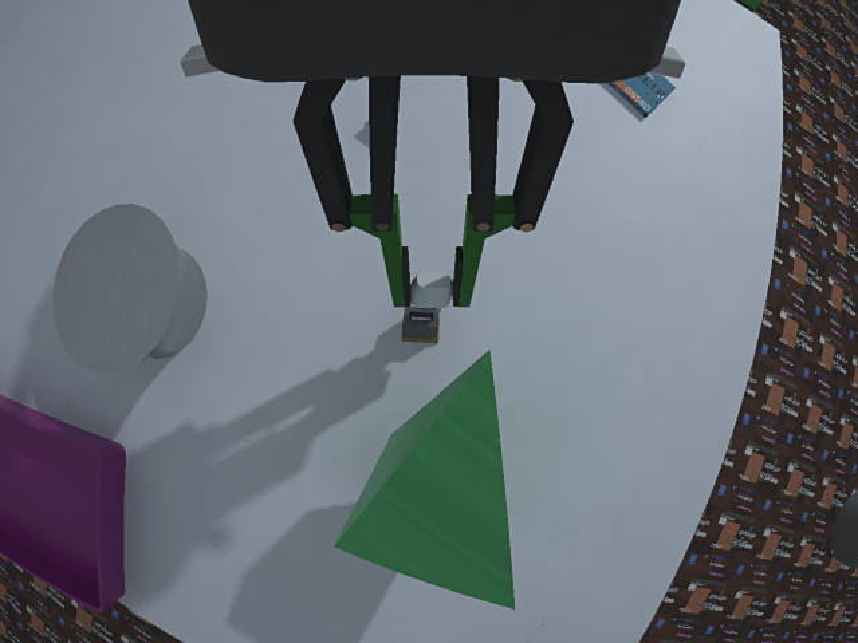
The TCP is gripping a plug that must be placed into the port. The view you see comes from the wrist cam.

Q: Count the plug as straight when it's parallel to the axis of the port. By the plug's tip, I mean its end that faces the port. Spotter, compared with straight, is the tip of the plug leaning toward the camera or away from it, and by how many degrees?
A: Away from the camera, 4°
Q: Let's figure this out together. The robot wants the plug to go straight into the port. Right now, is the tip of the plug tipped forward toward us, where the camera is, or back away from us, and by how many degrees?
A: Back away from us, 4 degrees.
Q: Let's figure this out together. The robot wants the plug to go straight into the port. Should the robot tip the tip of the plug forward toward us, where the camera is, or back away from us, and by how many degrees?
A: Forward toward us, 4 degrees.
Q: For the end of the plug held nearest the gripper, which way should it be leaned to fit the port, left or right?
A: left
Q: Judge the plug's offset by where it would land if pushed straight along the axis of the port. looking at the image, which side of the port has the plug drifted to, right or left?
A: right
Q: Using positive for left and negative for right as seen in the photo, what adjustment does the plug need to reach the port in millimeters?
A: +3.3 mm
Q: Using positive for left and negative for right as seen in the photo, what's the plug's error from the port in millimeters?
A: -3.3 mm
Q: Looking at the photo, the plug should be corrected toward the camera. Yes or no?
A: Yes
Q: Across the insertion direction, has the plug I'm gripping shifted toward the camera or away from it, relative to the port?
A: It has shifted away from the camera.
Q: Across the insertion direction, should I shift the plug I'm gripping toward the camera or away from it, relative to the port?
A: I should shift it toward the camera.
